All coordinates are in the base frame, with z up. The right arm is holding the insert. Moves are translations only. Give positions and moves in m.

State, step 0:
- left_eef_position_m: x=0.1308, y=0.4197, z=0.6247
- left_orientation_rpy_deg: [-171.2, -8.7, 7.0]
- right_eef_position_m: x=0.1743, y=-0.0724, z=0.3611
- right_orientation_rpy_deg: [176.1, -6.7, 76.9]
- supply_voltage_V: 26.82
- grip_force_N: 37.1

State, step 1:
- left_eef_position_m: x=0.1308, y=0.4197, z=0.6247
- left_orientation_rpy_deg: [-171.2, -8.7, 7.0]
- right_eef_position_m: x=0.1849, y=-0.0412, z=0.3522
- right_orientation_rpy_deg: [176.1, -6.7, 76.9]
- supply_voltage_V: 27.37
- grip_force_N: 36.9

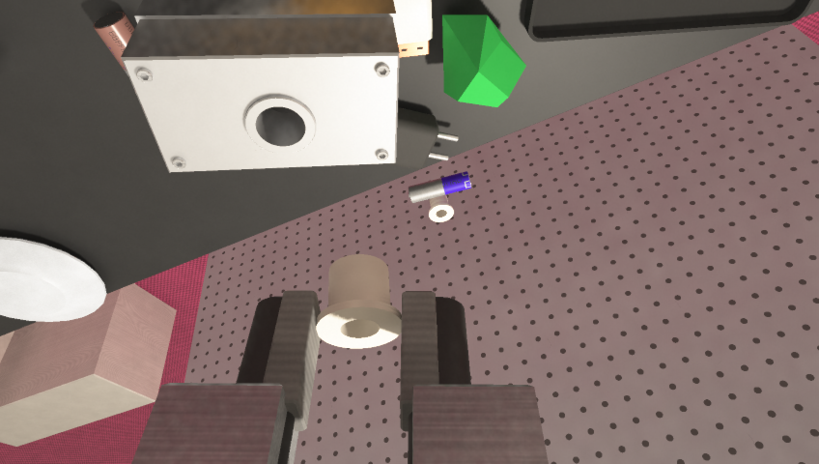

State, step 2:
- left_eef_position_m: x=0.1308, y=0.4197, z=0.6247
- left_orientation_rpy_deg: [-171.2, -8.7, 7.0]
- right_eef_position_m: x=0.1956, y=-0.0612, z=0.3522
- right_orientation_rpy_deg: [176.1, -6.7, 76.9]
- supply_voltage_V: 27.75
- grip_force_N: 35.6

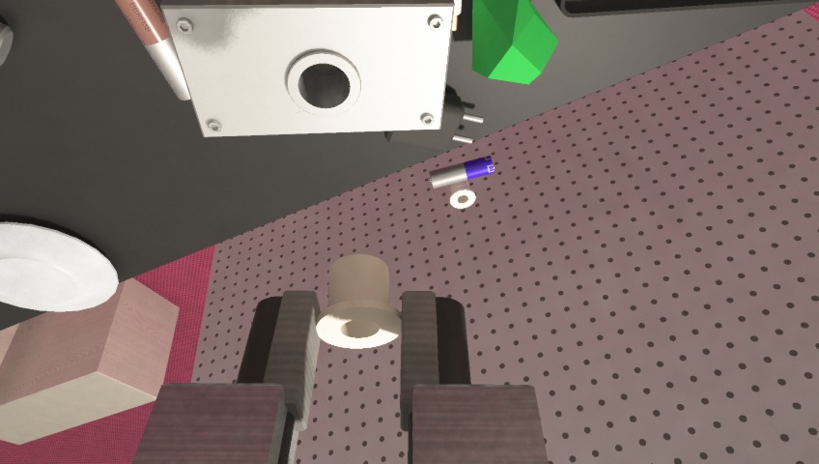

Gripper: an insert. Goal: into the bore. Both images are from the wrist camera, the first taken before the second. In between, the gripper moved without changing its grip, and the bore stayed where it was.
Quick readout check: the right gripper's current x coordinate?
0.1956
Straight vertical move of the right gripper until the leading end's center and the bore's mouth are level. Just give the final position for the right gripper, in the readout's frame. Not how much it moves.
x=0.1956, y=-0.0612, z=0.2852
